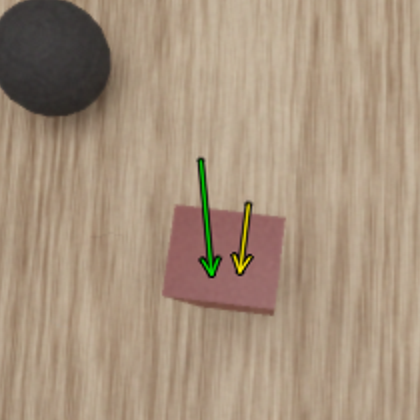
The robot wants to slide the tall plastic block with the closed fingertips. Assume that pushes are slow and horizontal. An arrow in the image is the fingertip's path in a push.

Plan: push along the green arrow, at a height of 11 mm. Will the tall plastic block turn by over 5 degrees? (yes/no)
yes

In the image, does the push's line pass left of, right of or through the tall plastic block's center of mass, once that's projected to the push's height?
Left of it

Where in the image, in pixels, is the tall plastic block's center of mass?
(233, 271)

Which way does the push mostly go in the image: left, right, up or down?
down
